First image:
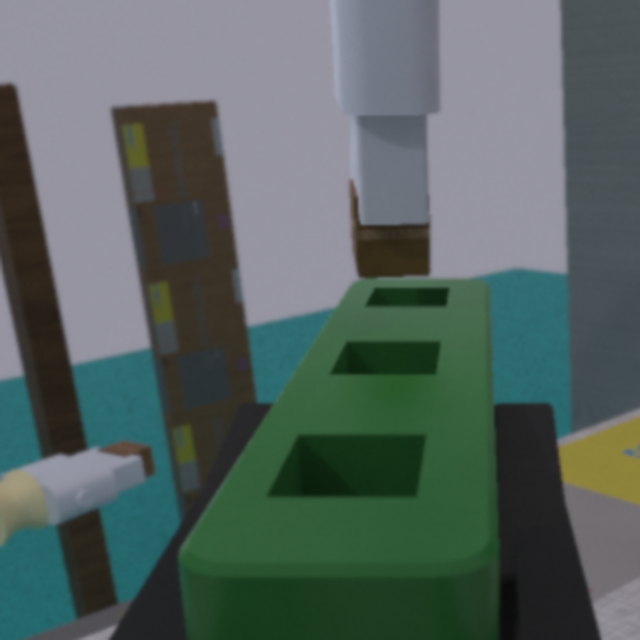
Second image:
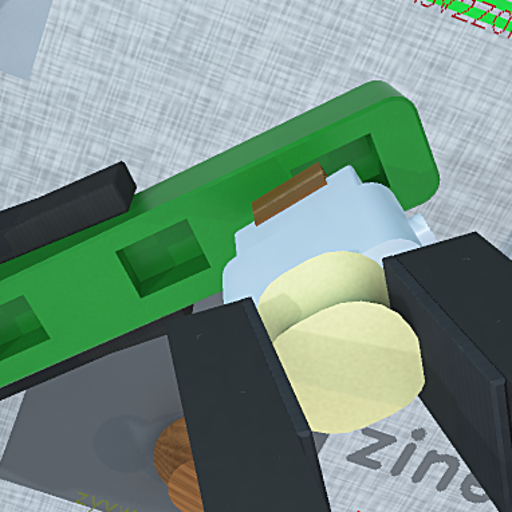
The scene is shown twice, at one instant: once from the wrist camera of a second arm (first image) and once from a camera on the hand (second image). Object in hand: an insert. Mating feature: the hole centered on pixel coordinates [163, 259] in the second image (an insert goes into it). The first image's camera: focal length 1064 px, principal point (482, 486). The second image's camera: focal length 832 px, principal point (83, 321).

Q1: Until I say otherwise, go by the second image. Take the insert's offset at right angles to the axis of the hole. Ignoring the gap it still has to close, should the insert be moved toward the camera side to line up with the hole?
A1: No
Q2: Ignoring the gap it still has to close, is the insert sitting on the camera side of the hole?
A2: Yes
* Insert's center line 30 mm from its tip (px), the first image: (383, 62)
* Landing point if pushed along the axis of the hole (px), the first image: (391, 308)
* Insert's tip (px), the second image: (297, 201)
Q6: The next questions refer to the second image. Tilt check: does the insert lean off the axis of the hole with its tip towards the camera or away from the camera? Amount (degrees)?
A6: Towards, 1°
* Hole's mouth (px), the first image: (388, 356)
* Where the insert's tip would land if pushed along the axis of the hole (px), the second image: (292, 190)
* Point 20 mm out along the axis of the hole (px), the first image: (383, 201)
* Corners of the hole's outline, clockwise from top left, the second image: (114, 251), (186, 218), (211, 267), (140, 298)
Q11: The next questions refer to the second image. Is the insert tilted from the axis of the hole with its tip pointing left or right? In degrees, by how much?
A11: Right, 4°
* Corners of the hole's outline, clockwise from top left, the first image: (346, 341), (441, 341), (436, 374), (329, 374)
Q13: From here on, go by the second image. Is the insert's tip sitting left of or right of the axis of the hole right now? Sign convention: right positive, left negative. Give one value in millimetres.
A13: +31.2
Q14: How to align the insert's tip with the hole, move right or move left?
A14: Left
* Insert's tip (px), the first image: (390, 265)
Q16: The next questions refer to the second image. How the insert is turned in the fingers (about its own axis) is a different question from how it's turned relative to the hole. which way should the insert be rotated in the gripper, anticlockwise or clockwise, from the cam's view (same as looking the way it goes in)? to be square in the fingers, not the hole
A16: clockwise
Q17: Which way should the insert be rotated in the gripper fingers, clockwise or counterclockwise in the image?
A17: Clockwise
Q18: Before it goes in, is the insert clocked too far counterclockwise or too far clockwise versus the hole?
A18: counterclockwise
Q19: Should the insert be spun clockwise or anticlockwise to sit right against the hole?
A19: clockwise
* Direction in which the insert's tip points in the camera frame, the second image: [0.12, -0.50, 0.86]
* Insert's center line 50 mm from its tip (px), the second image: (330, 321)
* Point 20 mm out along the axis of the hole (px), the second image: (166, 298)
